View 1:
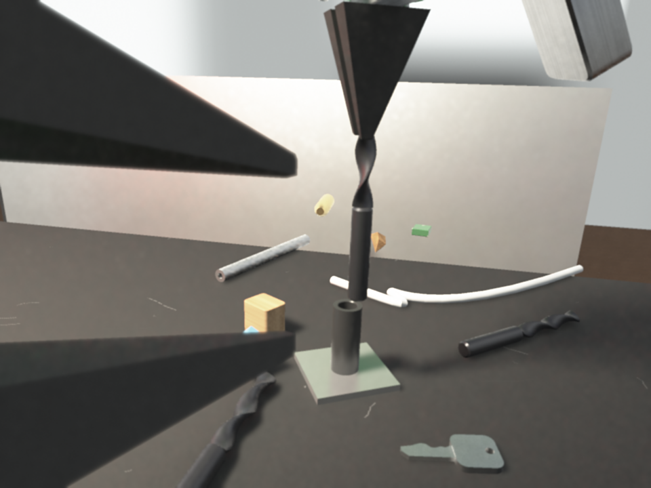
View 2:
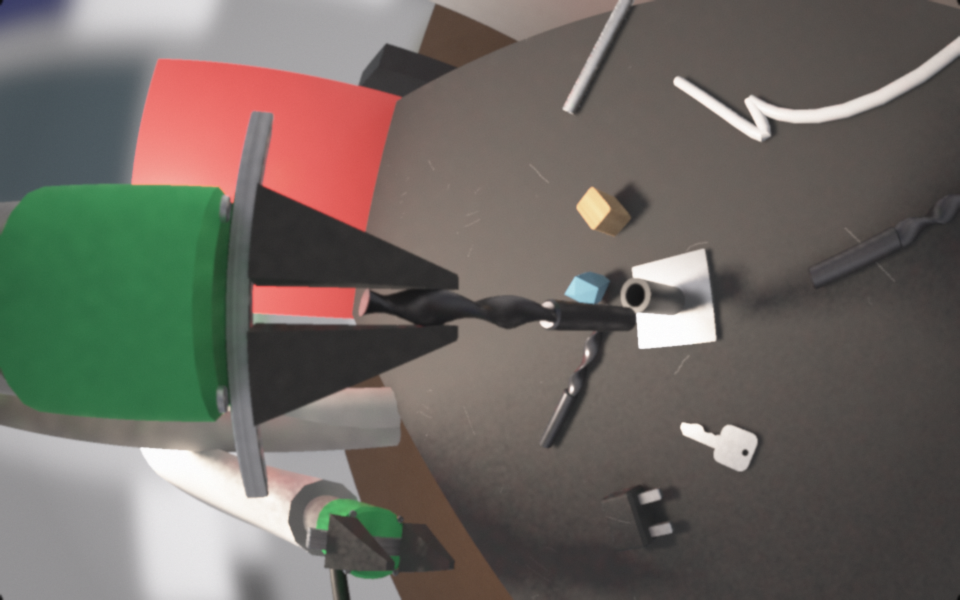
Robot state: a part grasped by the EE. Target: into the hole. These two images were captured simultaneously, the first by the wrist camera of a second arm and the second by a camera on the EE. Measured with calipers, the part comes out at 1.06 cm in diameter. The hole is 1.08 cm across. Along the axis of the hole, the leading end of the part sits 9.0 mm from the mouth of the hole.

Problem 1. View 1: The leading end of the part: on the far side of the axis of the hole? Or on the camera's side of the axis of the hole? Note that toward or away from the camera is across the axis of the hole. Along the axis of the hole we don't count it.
camera's side

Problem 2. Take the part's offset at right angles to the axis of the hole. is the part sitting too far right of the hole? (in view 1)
yes

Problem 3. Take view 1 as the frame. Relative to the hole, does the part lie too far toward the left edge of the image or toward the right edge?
It lies too far toward the right edge.
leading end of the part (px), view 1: (357, 298)
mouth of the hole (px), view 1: (347, 305)
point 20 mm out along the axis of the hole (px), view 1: (349, 271)
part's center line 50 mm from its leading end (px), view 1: (362, 206)
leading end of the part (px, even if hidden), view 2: (628, 319)
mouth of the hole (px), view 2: (635, 295)
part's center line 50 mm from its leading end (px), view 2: (546, 314)
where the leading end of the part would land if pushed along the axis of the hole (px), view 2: (638, 319)
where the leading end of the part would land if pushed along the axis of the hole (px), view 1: (356, 313)
